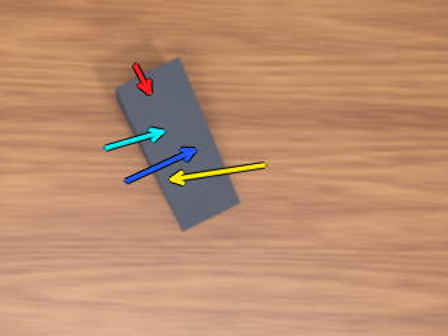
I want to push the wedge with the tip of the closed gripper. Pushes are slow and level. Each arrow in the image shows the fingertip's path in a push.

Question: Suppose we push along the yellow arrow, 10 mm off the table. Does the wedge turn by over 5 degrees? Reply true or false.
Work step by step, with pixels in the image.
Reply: The push goes from (263, 165) to (171, 179).
In the image, it goes mostly left.
The center of mass is at (169, 129).
The push's line passes below the center of mass.
Pushing left, below the center of mass, turns it clockwise.
Answer: true
